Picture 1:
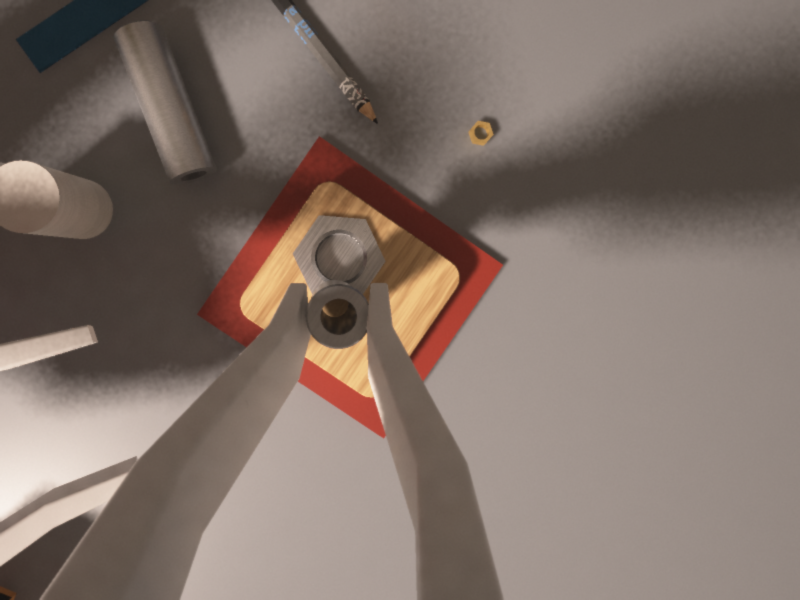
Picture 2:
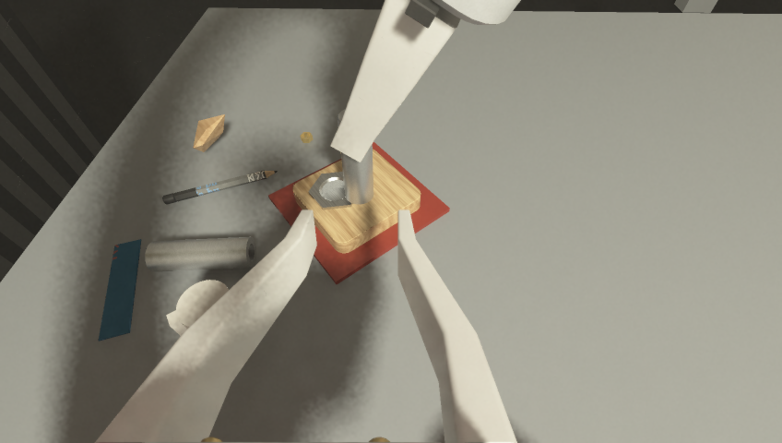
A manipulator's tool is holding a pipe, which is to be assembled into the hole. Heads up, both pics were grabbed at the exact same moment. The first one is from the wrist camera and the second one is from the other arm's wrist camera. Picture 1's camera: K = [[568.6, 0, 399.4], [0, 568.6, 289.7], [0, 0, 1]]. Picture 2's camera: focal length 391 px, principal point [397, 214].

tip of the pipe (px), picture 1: [334, 303]
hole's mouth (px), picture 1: [339, 257]
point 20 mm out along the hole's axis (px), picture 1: [336, 256]
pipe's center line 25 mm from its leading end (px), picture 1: [336, 307]
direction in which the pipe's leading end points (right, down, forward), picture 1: [-0.13, -0.04, 0.99]
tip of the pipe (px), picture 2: [359, 194]
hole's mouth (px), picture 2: [335, 188]
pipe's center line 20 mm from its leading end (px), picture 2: [358, 173]
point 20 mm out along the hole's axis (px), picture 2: [332, 169]
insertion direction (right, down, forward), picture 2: [0.00, 0.63, 0.77]
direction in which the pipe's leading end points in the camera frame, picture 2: [-0.02, 0.69, 0.72]
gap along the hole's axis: 2.1 mm
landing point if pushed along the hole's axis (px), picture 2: [359, 196]
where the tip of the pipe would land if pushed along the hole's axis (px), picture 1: [335, 303]
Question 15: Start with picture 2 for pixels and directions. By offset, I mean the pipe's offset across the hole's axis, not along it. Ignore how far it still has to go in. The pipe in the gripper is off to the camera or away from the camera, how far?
To the camera, 11.0 mm.
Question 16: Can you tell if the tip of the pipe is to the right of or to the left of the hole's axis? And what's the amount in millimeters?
right, 16.9 mm
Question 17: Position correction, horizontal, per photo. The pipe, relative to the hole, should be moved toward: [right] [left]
Left
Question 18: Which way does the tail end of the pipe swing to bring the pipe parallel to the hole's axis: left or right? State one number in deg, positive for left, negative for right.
2
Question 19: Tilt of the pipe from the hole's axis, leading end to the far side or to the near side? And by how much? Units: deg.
near side, 4°
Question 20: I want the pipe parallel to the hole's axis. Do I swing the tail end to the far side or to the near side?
near side
